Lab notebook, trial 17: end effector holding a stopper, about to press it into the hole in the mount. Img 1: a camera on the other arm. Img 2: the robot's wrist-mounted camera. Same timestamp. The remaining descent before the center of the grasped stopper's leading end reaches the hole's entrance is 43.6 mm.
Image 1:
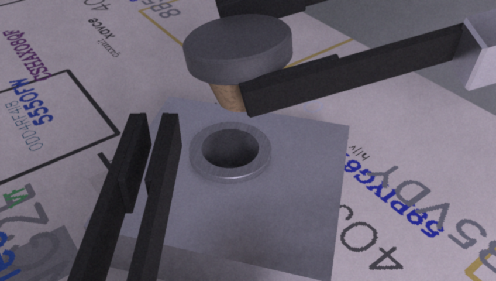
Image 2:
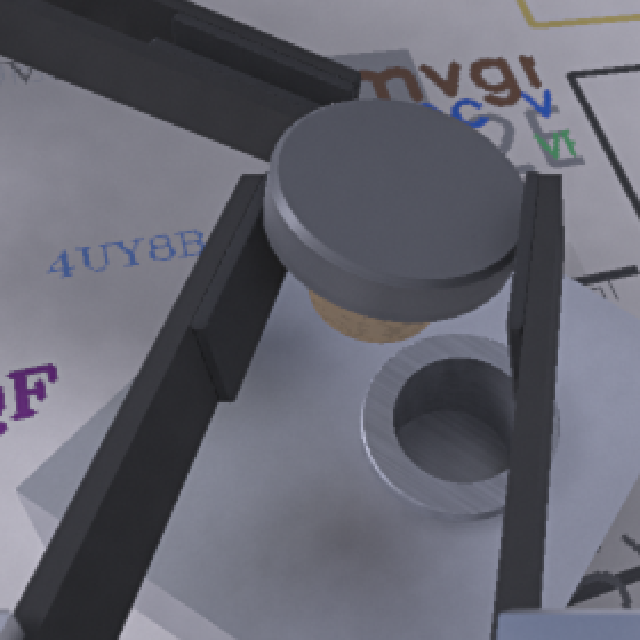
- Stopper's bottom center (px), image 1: (245, 96)
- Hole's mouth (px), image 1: (230, 147)
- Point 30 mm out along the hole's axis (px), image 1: (229, 96)
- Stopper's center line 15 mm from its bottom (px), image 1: (240, 60)
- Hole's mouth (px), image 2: (463, 417)
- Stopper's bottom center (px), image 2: (374, 291)
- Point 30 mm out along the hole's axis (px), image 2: (487, 339)
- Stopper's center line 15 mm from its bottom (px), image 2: (394, 228)
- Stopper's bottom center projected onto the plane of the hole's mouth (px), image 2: (358, 416)
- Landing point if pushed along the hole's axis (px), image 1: (244, 176)

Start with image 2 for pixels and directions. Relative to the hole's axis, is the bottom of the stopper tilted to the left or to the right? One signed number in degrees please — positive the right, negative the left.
-6

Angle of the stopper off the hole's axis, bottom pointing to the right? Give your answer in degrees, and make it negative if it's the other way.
-6

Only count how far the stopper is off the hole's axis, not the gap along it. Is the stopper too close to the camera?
Yes.

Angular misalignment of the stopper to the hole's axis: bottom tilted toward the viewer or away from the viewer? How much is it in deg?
7 degrees toward

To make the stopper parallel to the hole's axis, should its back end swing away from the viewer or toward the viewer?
Toward
